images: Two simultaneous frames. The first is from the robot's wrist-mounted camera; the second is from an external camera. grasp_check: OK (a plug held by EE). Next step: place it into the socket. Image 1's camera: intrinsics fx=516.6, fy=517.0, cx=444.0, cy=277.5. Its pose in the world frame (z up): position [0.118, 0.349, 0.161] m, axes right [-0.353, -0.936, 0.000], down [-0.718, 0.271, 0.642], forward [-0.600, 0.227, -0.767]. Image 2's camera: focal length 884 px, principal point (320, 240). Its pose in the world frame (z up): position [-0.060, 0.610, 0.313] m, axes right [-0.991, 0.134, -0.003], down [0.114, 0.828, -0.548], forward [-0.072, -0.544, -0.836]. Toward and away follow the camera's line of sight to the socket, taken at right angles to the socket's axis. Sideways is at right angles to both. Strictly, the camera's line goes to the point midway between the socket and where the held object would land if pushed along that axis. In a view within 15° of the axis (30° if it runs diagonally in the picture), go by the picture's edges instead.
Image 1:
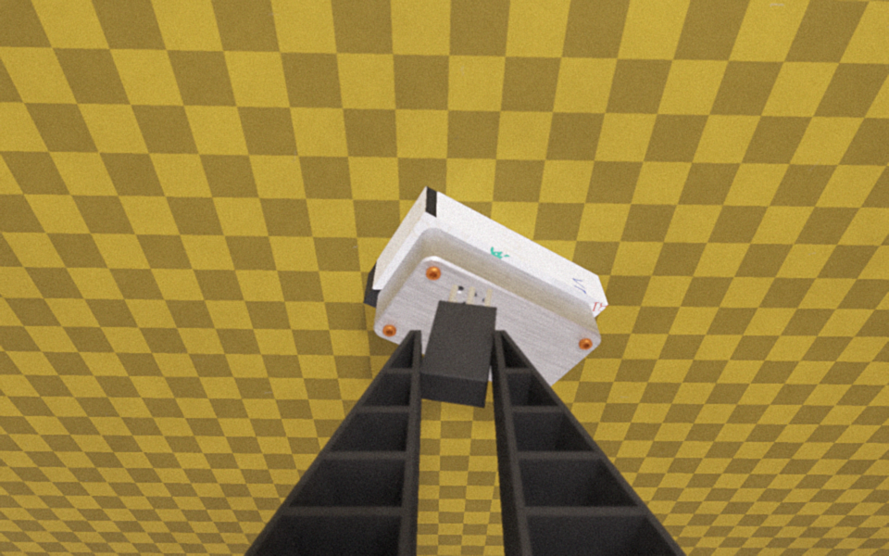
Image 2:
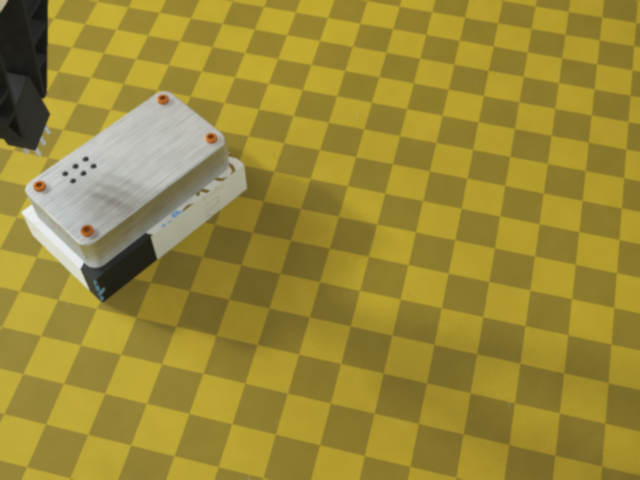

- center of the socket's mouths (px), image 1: (468, 300)
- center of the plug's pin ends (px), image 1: (471, 295)
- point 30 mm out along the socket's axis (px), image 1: (472, 370)
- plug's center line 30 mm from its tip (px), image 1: (455, 375)
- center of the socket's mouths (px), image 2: (79, 169)
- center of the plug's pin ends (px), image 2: (37, 141)
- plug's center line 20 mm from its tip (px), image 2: (19, 114)
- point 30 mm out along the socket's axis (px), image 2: (60, 119)
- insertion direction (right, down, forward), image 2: [0.00, 0.55, 0.84]
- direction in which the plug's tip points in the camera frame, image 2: [0.02, 0.40, 0.92]
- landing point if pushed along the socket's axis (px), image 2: (46, 163)
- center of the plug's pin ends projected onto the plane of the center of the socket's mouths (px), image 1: (470, 267)
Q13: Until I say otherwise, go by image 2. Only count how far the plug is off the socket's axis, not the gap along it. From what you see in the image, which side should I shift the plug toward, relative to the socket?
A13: The right
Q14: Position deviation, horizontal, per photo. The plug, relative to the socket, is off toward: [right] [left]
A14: Left
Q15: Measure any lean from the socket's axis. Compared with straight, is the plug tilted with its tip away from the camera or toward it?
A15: It's tilted with its tip away from the camera.
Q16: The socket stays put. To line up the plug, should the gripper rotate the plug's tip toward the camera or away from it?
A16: Rotate the tip 8° toward the camera.
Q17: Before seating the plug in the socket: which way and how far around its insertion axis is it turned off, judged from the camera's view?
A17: counterclockwise 31°
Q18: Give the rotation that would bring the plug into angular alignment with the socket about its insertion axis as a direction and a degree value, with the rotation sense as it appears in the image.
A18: clockwise 31 deg
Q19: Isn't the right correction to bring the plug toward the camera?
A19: Yes
